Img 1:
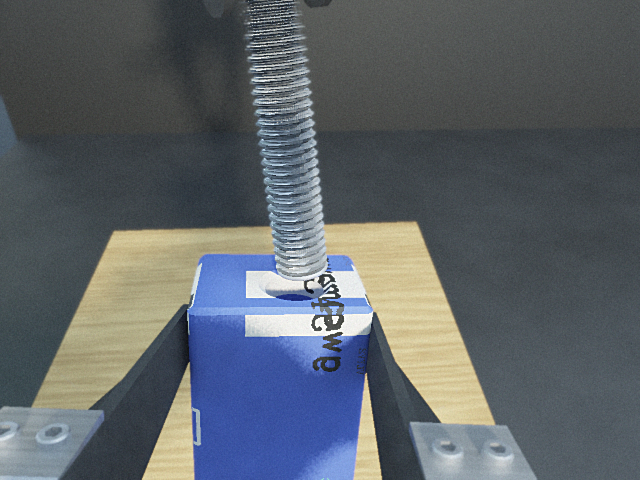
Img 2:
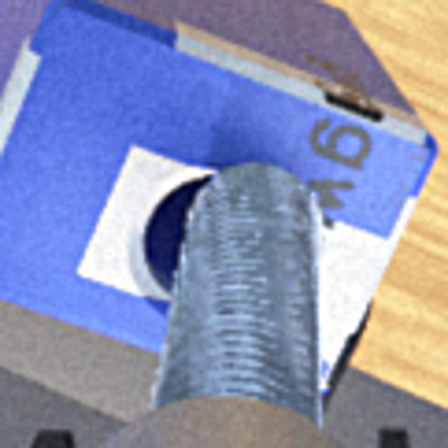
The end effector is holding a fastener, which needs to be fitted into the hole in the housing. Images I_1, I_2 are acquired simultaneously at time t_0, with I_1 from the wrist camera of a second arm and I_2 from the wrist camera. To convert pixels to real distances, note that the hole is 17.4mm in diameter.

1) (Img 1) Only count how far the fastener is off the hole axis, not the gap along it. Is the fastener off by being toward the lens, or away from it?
Away from the lens, 5.4 mm.
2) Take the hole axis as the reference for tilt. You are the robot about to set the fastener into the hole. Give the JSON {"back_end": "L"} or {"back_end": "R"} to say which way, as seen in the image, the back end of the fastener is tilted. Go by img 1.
{"back_end": "L"}
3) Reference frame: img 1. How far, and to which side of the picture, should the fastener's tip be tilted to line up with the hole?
9° to the left
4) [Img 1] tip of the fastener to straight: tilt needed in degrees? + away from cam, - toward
-3°
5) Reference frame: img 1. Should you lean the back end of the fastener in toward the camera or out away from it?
away
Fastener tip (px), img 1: [302, 269]
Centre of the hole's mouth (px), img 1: [294, 283]
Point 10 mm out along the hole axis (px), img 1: [296, 252]
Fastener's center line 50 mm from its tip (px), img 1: [282, 102]
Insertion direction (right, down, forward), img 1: [-0.06, 0.93, 0.37]
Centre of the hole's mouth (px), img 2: [216, 247]
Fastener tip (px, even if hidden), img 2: [255, 223]
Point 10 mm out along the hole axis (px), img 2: [225, 278]
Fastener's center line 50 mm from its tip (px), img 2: [238, 387]
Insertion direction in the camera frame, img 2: [-0.18, -0.31, 0.94]
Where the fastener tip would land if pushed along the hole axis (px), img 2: [253, 217]
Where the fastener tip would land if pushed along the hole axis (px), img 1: [302, 275]
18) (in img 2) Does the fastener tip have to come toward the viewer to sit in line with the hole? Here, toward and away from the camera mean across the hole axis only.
No
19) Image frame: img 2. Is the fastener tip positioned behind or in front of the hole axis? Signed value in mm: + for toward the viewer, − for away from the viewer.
2.2
